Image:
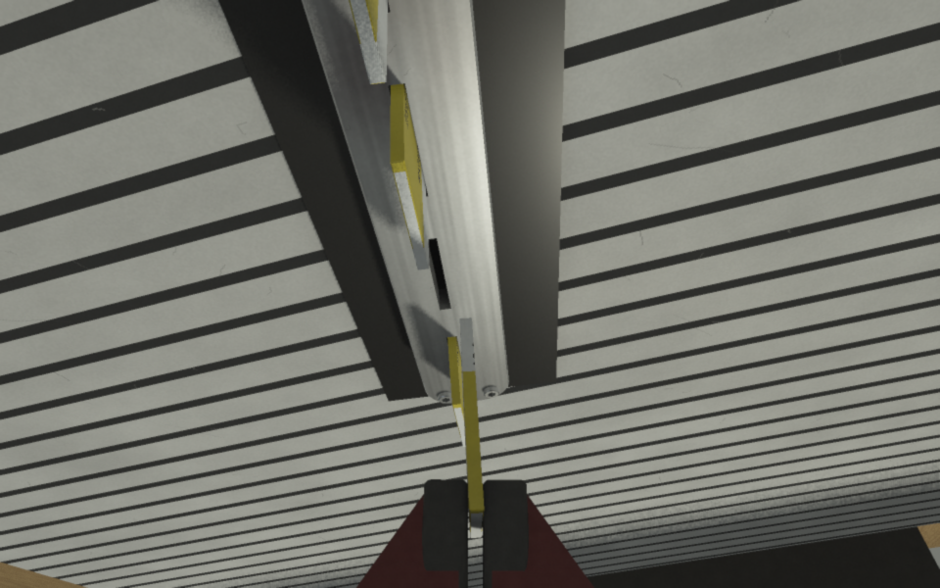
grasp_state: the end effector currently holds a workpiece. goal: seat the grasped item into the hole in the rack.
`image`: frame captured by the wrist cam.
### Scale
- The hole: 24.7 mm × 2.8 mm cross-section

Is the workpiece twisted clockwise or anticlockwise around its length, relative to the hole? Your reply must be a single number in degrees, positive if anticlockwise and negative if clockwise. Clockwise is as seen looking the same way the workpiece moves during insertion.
-5
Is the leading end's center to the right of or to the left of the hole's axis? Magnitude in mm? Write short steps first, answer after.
Leading end at [466, 347], hole at [438, 276]
Gap along the axis ≈ 25.3 mm
Pushed straight in, it lands at [457, 249]
Its miss has a component of 21.1 px to the right
Scale that way ≈ 4.53 px/mm
Offset = 21.1 / 4.53 = 4.7 mm
Final answer: Right, 4.7 mm
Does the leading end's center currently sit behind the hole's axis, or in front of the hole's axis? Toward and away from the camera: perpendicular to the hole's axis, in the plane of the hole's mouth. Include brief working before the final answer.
Leading end at [466, 347], hole at [438, 276]
Gap along the axis ≈ 25.3 mm
Pushed straight in, it lands at [457, 249]
Its miss has a component of 25.2 px toward the viewer
Scale that way ≈ 3.02 px/mm
Offset = 25.2 / 3.02 = 8.3 mm
Final answer: In front
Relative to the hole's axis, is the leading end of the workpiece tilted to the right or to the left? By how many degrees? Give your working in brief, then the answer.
Leading end at [466, 347]
30 mm back along its center line: [475, 512]
If it were straight, that would be at [480, 505]
The difference has a component of 4.7 px to the left
At about 6.2 px/mm, that's 4.7 / 6.2 = 0.8 mm
Its tail end leans asin(0.8 / 30) = 2° that way, so its leading end points to the right
Final answer: Right, 2°
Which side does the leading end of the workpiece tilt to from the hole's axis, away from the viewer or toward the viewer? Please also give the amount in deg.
Toward, 8°
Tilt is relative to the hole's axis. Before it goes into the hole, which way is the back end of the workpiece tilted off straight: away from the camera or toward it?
The back end is tilted 8° away from the camera.
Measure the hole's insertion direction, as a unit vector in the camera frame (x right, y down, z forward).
[-0.08, -0.78, 0.63]
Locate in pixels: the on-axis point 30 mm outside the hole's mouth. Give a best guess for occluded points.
[445, 393]
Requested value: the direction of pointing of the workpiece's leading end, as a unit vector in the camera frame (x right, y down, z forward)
[-0.05, -0.86, 0.51]
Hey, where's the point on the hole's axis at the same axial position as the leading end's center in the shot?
[444, 372]
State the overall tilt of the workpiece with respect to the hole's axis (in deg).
8°
